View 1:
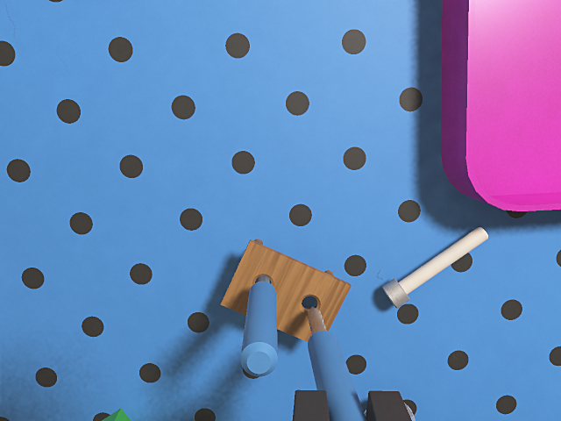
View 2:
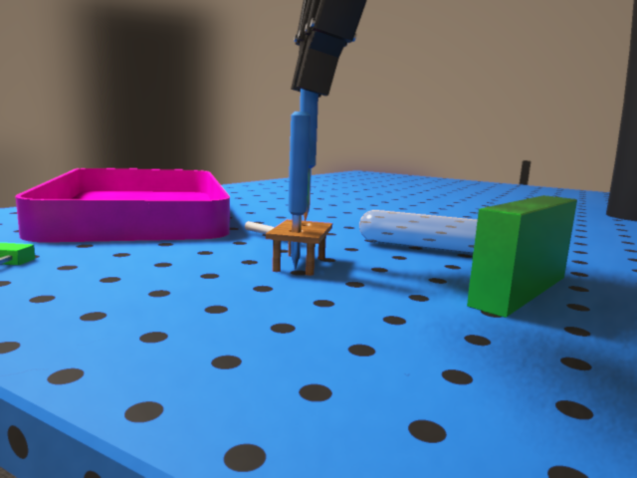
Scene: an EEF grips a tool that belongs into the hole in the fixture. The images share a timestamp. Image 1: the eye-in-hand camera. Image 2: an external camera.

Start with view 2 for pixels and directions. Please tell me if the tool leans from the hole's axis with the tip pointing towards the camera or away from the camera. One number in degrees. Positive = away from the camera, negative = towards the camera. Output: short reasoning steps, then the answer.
If it were straight, the tool would be seen about 79° from end-on
It's seen about 81° from end-on
Its back end leans 81 - 79 = 2° away from the camera, so its tip points towards the camera
Answer: -2
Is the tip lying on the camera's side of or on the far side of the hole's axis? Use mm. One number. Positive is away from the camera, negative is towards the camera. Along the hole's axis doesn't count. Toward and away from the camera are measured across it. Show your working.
View 2: tip at (305, 220), hole at (304, 224)
View 1: tip at (312, 307), hole at (309, 304)
Let g be the gap along the axis, d the offset away from view 2's camera, and s the offset to the right in view 2
s ≈ 0.2 mm
In view 2 it looks 2.4 mm out along the axis: 0.98 g + 0.19 d = 2.4
In view 1 it looks 0.7 mm across the axis (right is positive): 0.91 d - 0.42 s = 0.7
Solving: g = 2.3 mm, d = 0.9 mm
Answer: 0.9
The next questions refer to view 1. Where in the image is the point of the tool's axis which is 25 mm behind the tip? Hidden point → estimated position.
(319, 332)
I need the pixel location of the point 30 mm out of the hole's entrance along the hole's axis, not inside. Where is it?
(316, 334)
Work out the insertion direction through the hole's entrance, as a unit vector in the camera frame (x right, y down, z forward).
[-0.02, -0.18, 0.98]
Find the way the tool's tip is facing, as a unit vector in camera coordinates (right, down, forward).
[-0.04, -0.18, 0.98]
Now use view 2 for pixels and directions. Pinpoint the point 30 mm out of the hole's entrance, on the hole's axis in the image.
(306, 177)
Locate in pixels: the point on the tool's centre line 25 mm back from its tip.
(306, 181)
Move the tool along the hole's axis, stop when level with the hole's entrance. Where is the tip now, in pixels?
(305, 224)
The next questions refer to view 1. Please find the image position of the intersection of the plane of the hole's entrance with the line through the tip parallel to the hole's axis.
(311, 305)
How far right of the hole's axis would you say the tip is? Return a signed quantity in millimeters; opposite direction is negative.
0.7
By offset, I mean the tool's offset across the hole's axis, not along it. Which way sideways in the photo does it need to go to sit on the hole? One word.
left
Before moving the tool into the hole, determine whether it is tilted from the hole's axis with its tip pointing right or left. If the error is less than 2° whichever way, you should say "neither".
neither
